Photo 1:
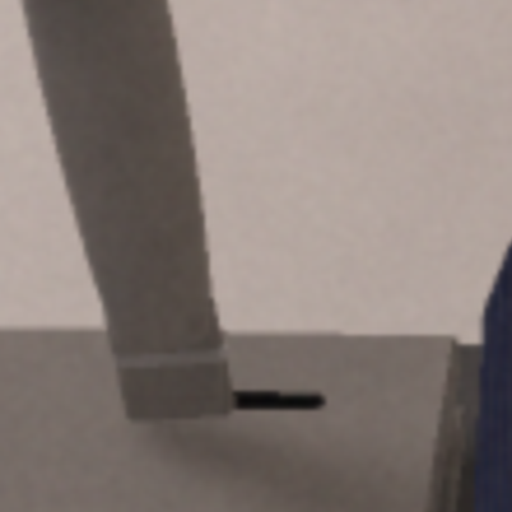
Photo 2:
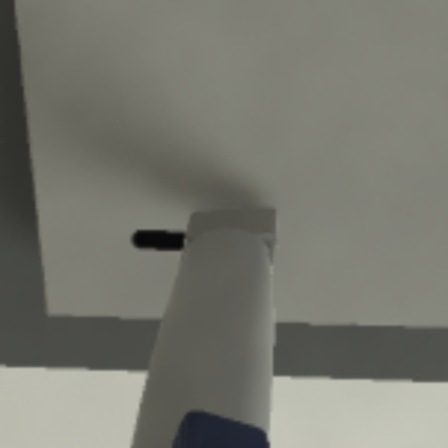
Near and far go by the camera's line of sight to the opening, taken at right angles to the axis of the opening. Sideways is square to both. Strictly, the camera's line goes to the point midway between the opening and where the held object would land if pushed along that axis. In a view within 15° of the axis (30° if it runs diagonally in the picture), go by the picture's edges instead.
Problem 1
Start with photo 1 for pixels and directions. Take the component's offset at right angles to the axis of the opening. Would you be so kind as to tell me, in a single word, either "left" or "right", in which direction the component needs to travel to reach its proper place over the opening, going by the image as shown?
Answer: right
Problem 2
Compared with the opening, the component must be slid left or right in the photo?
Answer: Right
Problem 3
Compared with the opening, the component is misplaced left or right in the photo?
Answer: Left
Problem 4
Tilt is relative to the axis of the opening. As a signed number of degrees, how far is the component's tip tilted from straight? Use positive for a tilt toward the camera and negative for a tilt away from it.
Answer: +6.0°
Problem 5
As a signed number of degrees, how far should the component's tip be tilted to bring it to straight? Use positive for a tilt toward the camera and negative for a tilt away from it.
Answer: -6.0°
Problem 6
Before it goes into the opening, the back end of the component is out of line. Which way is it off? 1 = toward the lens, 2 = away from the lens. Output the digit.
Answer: 2
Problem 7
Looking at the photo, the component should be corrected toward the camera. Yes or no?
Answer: No
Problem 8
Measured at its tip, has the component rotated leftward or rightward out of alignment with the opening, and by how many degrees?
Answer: Rightward, 3.1°
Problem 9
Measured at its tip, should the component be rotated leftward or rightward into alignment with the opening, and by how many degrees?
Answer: Leftward, 3.1°
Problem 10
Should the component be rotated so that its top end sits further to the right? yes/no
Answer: yes
